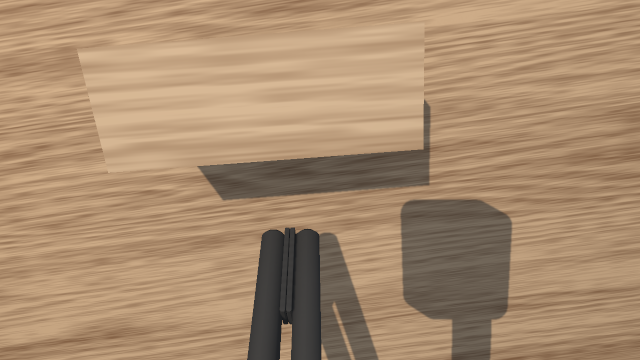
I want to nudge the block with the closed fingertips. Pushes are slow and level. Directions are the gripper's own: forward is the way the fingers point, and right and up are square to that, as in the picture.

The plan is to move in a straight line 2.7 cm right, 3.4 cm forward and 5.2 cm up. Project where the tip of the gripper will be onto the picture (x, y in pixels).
(369, 50)

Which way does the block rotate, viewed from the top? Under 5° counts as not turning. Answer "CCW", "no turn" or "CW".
CCW
